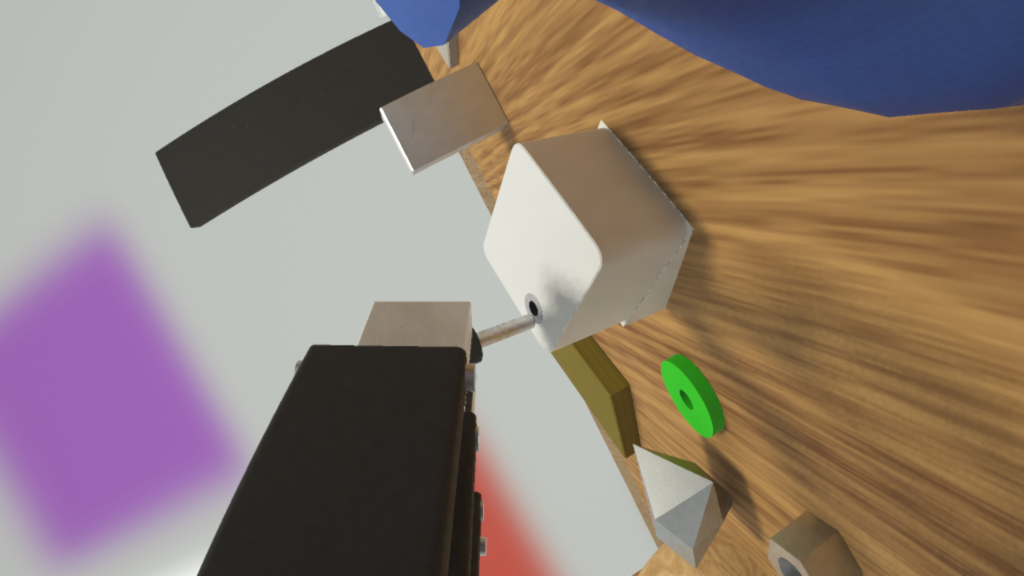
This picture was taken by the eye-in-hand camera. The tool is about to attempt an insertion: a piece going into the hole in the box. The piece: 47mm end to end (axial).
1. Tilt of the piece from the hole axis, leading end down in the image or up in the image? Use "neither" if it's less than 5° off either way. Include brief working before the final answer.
Leading end at (532, 320)
10 mm back along its center line: (500, 332)
If it were straight, that would be at (500, 332)
The difference has a component of 0.1 px up in the image
At about 3.92 px/mm, that's 0.1 / 3.92 = 0.0 mm
Its rear end leans asin(0.0 / 10) = 0° that way
Answer: neither
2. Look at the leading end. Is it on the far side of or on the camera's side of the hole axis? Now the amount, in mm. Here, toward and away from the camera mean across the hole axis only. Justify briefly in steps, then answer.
Leading end at (532, 320), hole at (533, 308)
Gap along the axis ≈ 1.5 mm
Pushed straight in, it lands at (537, 318)
Its miss has a component of 0.2 px towards the camera
Scale that way ≈ 1.76 px/mm
Offset = 0.2 / 1.76 = 0.1 mm
Answer: camera's side, 0.1 mm
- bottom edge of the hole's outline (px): (536, 316)
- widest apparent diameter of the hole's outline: 17 px
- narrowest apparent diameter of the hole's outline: 8 px
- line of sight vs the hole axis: 62°
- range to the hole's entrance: 14.9 cm
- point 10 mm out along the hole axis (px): (501, 320)
